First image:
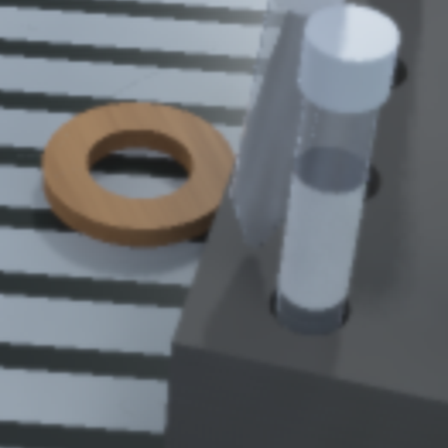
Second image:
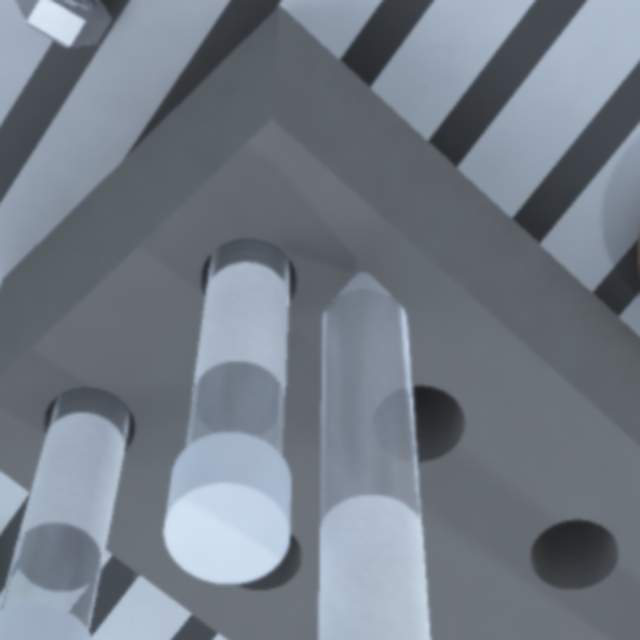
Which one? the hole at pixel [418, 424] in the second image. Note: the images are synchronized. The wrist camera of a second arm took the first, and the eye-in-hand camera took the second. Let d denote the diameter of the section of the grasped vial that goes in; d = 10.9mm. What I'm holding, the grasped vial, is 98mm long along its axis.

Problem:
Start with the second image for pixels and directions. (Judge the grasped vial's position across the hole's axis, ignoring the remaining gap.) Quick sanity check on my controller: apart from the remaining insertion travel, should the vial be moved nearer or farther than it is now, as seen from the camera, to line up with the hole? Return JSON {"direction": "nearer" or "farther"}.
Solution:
{"direction": "farther"}
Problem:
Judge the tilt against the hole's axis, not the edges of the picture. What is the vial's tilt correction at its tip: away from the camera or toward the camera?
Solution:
The tip needs 5° away from the camera.
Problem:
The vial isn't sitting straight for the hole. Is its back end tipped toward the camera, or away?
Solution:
Away
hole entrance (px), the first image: (344, 178)
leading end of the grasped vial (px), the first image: (253, 242)
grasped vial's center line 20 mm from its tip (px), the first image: (274, 147)
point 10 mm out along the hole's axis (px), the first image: (351, 134)
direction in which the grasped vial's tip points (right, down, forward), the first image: [-0.13, 0.75, 0.65]
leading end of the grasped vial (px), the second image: (363, 280)
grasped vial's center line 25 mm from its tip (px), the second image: (366, 397)
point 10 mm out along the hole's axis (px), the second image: (422, 466)
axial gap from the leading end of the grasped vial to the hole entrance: 2 mm
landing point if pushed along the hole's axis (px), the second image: (362, 274)
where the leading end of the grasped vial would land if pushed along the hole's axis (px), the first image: (253, 249)
